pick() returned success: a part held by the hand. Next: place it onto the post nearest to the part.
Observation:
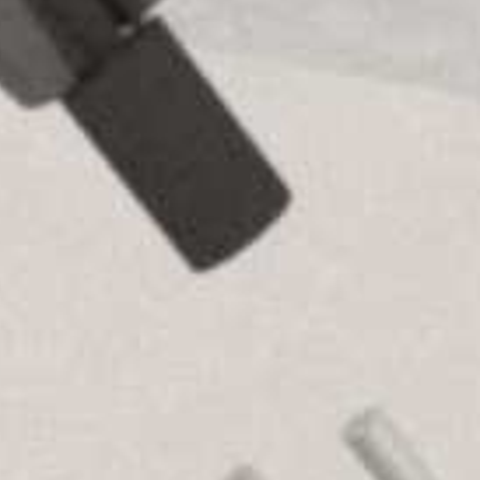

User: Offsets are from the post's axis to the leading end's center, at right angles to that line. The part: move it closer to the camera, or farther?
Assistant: Farther
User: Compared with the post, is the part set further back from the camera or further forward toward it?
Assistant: Further forward
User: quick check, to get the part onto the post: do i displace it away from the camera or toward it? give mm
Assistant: away from the camera, 6 mm
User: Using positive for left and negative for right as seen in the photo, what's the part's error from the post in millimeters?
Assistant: -2 mm
